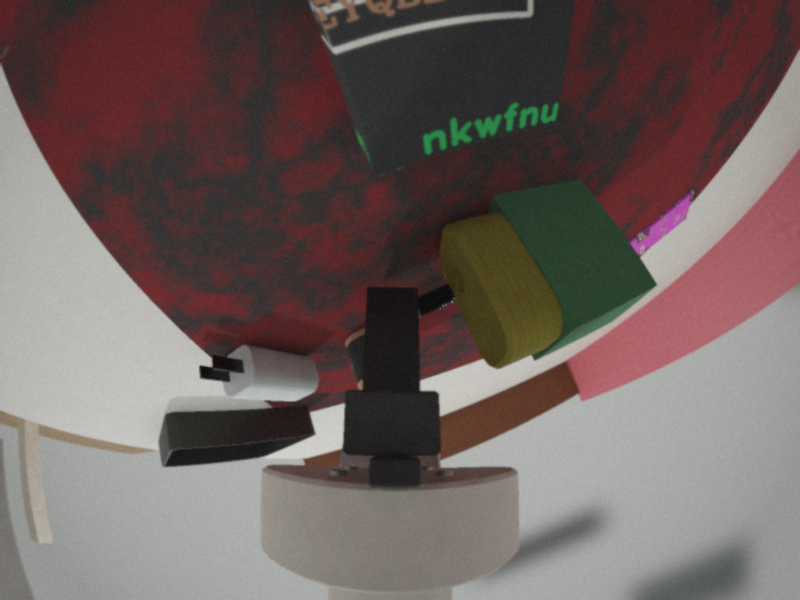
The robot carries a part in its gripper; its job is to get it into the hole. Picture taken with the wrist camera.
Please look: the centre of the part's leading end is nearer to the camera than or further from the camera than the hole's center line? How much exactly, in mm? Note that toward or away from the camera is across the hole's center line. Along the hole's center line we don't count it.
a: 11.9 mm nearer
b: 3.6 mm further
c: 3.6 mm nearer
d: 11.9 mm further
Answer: d
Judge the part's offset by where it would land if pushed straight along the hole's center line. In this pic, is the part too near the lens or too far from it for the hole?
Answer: Too far
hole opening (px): (458, 279)
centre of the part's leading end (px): (450, 292)
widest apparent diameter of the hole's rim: 27 px
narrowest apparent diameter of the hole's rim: 9 px
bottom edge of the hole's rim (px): (462, 292)
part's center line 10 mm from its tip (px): (427, 303)
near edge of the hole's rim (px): (463, 278)
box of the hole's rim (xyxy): [452, 266, 464, 292]
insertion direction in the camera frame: [0.94, -0.30, 0.14]
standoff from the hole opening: 0.5 mm
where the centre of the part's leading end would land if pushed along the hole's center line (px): (451, 292)
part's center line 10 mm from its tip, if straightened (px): (426, 300)
